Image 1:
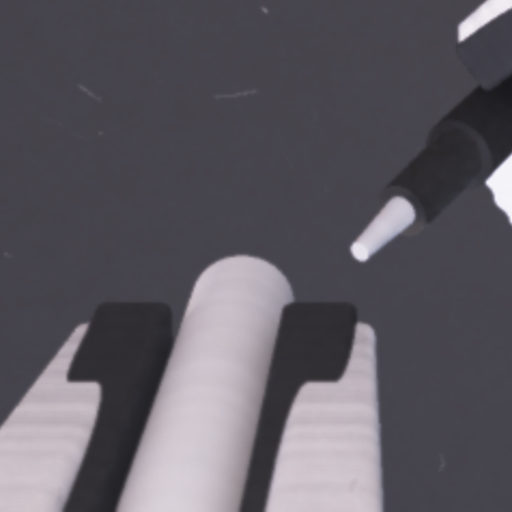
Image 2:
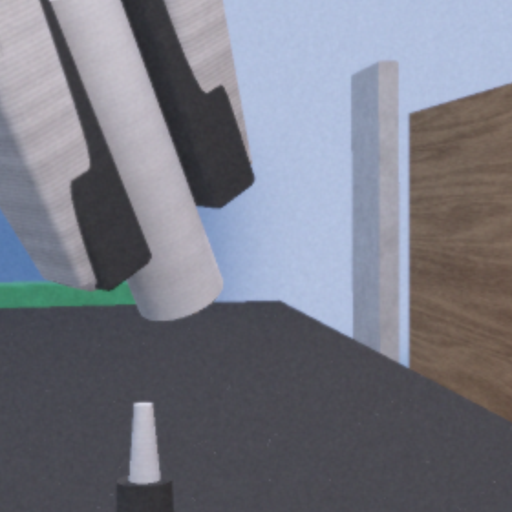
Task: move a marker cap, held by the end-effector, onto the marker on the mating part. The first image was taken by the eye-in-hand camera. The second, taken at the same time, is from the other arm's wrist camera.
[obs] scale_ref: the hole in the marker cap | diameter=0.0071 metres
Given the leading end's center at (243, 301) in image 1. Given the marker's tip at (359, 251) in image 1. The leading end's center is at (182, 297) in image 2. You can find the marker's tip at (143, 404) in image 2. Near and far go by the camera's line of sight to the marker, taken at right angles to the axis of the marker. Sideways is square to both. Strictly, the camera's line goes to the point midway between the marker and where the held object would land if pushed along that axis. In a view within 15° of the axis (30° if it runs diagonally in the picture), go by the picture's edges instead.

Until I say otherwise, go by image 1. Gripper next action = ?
Swing the marker cap's rear end 18° toward the top of the picture and 25° away from the viewer, pivoting on its leading end. Shift the marker cap 4.3 mm toward the bottom of the picture and 4.8 mm toward the viewer. Then guide it straight on.
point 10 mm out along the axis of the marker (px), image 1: (303, 307)
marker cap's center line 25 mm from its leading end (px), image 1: (195, 476)
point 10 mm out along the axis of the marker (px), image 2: (141, 312)
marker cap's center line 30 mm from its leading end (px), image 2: (82, 45)
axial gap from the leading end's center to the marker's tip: 11.1 mm
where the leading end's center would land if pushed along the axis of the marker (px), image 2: (183, 395)
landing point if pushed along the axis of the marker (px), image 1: (309, 241)

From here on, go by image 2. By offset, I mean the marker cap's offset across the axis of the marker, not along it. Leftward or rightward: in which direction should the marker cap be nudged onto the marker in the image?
Leftward
